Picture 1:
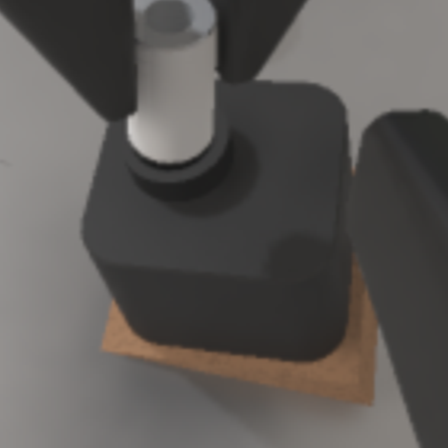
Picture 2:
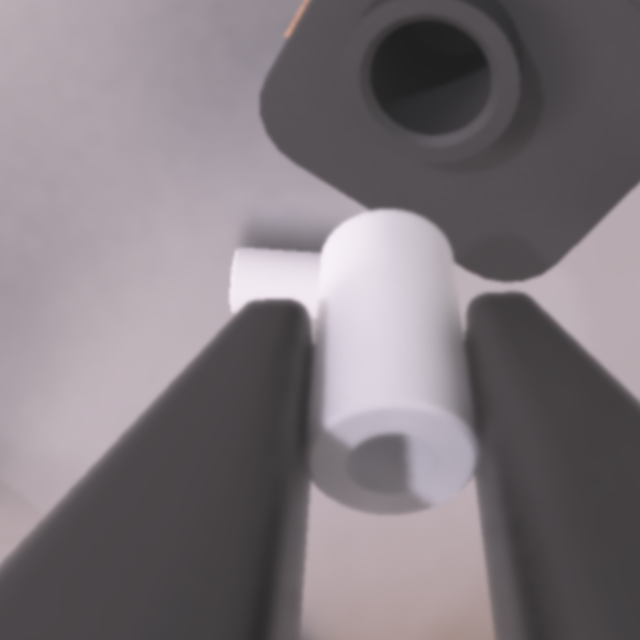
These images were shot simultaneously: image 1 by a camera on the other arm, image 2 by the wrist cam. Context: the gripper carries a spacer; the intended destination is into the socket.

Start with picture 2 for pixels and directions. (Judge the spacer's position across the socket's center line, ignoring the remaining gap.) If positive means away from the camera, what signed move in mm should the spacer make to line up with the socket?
-11 mm
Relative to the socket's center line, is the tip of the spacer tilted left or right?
Left
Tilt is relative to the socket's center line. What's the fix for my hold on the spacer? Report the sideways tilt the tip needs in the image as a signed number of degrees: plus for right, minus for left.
11°
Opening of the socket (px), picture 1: (173, 135)
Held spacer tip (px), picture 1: (170, 128)
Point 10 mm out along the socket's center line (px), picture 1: (162, 100)
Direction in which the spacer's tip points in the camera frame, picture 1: [0.06, 0.68, 0.73]
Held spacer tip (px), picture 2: (387, 265)
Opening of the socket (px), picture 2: (428, 84)
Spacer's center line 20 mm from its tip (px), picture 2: (391, 426)
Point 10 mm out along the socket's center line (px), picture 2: (414, 128)
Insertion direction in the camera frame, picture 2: [0.16, -0.58, 0.80]
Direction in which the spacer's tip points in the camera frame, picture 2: [-0.04, -0.59, 0.81]
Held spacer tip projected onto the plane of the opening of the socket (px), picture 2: (414, 174)
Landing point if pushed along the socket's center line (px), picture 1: (190, 188)
